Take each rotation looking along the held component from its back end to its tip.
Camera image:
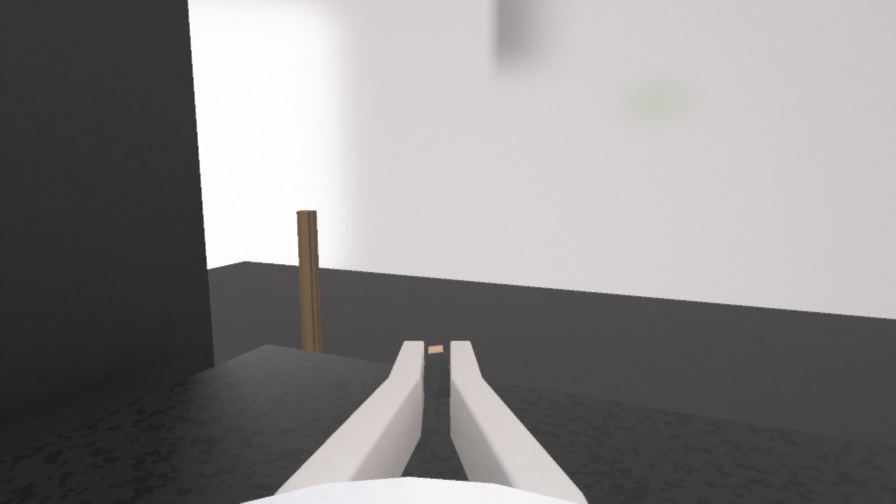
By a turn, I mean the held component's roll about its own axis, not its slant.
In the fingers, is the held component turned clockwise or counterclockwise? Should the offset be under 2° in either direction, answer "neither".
counterclockwise
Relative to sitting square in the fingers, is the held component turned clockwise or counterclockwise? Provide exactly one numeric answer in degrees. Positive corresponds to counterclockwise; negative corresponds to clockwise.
+6.0
